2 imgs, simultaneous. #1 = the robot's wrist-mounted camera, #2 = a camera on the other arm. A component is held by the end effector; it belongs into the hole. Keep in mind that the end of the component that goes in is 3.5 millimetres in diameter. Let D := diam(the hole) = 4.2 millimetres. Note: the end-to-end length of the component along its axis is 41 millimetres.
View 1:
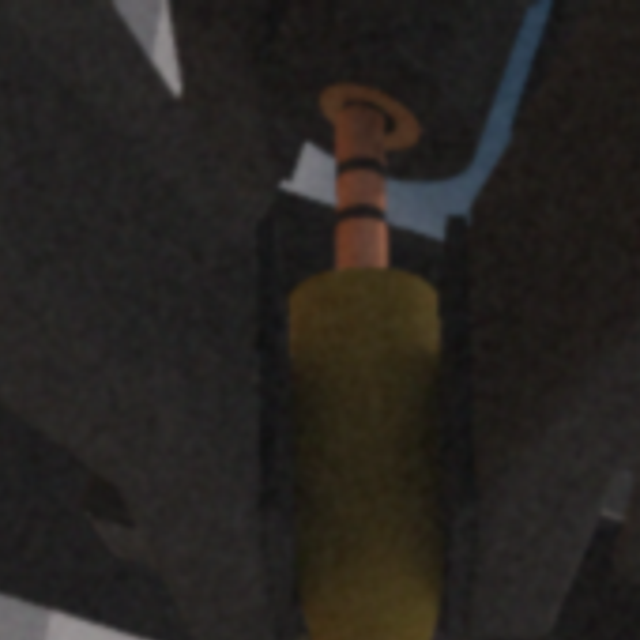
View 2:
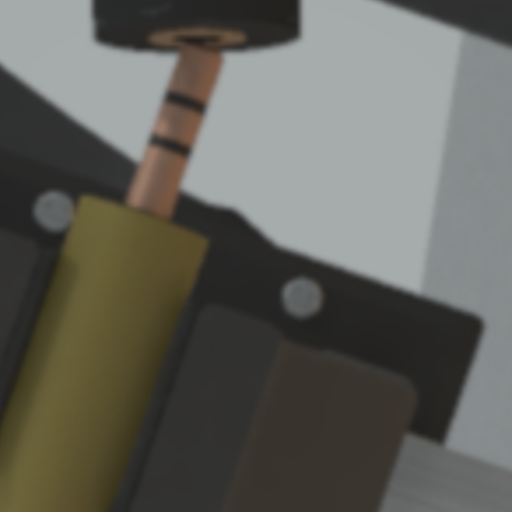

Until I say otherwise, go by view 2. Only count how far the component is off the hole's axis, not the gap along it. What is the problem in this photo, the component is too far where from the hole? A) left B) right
B

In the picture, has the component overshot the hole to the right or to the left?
It has overshot to the right.

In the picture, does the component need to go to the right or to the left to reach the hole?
It needs to go to the left.

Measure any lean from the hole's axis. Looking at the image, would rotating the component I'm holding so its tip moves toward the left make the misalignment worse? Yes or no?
No

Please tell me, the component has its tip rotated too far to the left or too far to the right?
Too far to the right.

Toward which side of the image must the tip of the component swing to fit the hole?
Left

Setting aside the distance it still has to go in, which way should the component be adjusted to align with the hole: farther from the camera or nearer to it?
Nearer

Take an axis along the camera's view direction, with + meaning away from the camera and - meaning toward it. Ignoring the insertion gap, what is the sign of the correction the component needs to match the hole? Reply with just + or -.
-

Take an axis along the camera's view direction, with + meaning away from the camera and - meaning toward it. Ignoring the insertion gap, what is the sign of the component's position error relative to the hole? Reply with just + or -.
+
